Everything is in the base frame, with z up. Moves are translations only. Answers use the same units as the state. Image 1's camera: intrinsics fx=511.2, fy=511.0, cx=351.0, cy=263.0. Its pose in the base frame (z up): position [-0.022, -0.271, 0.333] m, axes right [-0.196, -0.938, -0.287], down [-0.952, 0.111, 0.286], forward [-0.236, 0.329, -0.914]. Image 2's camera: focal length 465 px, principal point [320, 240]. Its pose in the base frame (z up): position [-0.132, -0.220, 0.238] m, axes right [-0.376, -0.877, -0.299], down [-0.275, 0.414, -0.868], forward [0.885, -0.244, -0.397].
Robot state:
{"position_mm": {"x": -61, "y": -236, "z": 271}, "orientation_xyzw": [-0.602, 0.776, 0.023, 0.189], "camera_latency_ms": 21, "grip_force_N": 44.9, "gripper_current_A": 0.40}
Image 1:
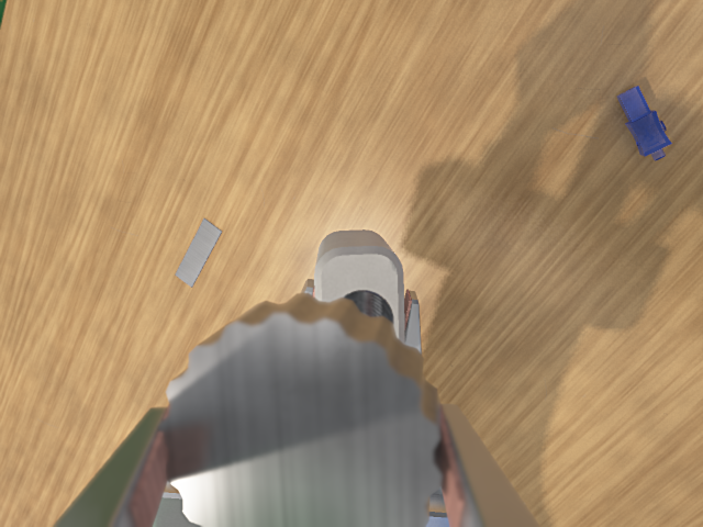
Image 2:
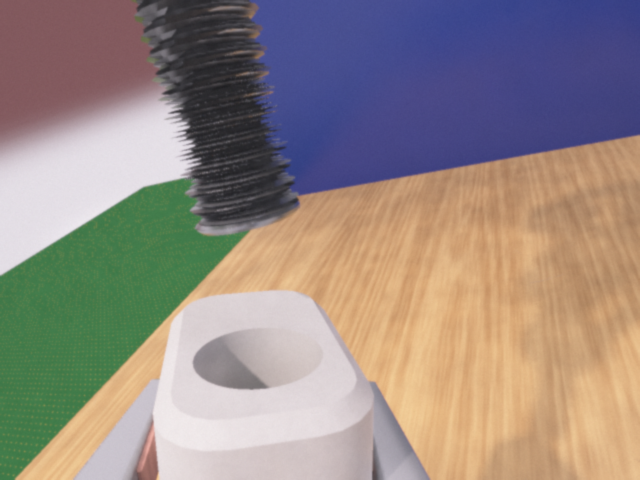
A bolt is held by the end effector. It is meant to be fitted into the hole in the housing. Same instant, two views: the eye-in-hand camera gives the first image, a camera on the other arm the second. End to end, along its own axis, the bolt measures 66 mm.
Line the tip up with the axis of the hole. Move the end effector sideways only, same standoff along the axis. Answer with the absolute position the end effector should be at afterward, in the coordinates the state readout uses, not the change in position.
{"x": -71, "y": -234, "z": 272}

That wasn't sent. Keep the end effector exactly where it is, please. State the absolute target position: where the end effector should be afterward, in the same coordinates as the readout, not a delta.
{"x": -61, "y": -236, "z": 271}
